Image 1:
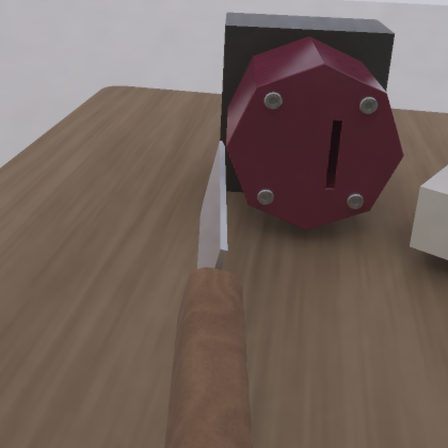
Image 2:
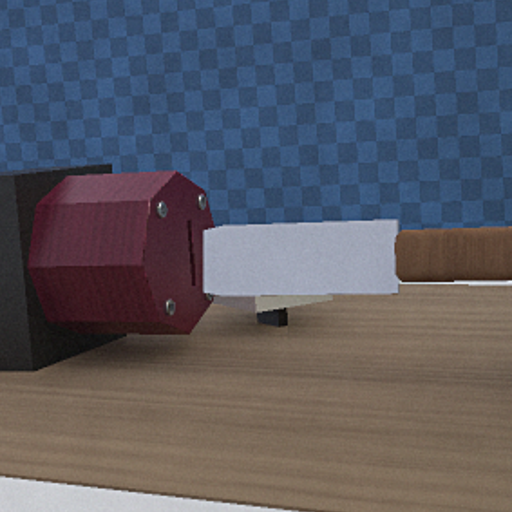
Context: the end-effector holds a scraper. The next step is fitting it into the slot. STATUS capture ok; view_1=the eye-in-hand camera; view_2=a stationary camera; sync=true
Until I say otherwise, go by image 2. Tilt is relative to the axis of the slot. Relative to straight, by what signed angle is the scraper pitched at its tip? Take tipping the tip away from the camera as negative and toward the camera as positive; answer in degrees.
+2°
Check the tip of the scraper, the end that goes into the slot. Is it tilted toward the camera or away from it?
Toward the camera
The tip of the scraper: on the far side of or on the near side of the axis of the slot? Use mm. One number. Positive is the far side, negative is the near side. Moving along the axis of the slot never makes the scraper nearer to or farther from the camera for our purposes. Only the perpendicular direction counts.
-45
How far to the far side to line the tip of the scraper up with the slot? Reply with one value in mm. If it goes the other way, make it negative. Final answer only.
45
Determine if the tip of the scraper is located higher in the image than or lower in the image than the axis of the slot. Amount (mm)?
lower, 3 mm
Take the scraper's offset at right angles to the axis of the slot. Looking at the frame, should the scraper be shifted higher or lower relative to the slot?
Higher
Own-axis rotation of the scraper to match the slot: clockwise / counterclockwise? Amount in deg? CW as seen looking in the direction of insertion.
counterclockwise, 12°
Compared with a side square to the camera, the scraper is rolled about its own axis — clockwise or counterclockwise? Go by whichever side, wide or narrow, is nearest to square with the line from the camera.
clockwise
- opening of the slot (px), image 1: (333, 155)
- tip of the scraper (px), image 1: (212, 172)
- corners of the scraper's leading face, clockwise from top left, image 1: (219, 141), (222, 141), (205, 201), (203, 201)
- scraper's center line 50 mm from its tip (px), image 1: (210, 244)
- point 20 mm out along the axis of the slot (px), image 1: (341, 176)
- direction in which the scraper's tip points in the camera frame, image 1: [-0.01, -0.38, 0.92]
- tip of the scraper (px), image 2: (204, 261)
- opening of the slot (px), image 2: (191, 253)
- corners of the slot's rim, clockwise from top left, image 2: (187, 221), (191, 220), (196, 286), (192, 287)
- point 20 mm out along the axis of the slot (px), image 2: (235, 252)
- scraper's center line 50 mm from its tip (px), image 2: (331, 258)
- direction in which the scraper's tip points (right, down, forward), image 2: [-0.94, 0.02, 0.33]
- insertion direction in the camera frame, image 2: [-0.93, 0.02, 0.36]
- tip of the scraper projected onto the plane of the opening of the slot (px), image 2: (136, 262)
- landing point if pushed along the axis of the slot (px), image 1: (215, 143)
